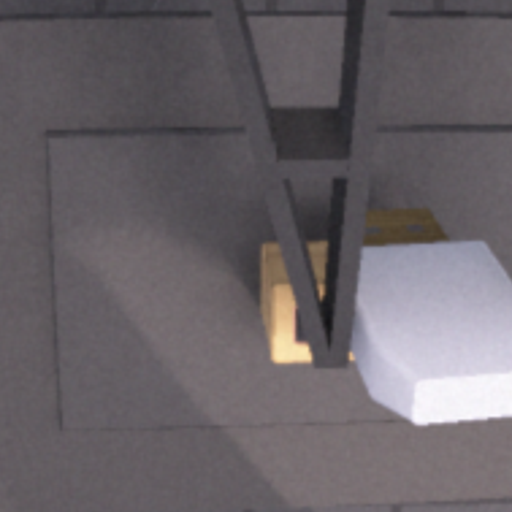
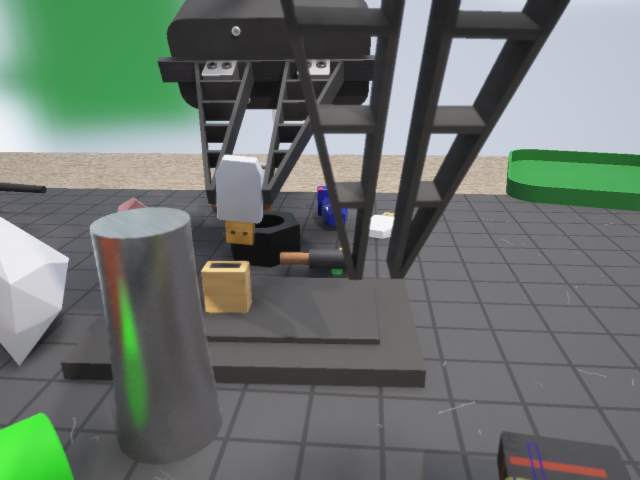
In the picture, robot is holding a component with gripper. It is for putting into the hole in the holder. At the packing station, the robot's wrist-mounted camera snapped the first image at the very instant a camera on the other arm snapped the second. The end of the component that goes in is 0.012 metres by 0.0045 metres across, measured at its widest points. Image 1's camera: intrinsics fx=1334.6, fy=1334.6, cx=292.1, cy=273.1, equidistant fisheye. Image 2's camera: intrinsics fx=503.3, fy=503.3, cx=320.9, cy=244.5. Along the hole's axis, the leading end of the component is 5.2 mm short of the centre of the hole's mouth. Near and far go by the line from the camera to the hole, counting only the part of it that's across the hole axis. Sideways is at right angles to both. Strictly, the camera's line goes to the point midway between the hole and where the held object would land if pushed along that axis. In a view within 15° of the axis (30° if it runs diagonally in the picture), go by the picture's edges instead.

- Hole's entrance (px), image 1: (342, 323)
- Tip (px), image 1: (380, 225)
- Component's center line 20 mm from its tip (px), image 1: (425, 304)
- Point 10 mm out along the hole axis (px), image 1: (353, 351)
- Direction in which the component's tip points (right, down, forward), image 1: [-0.19, -0.46, 0.87]
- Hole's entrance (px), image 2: (225, 265)
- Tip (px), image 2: (240, 241)
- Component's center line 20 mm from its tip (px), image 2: (240, 201)
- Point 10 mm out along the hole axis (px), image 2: (223, 243)
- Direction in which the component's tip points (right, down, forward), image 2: [-0.08, 0.85, 0.52]
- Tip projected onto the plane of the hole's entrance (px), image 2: (241, 252)
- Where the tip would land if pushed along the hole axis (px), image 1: (374, 214)

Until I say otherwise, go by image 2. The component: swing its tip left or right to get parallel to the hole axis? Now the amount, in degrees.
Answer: 3° right

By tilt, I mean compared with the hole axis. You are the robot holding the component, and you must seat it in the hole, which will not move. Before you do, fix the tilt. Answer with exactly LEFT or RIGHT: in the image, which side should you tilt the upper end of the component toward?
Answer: LEFT

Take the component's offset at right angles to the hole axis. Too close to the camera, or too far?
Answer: Too far.

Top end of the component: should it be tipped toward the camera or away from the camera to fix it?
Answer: away

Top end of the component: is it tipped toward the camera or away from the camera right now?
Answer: toward

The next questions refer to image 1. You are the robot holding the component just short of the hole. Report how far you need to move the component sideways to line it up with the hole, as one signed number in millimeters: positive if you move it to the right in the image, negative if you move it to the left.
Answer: -9.6 mm

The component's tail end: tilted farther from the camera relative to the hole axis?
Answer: Yes

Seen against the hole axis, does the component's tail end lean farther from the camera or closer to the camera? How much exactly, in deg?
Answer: 11° farther
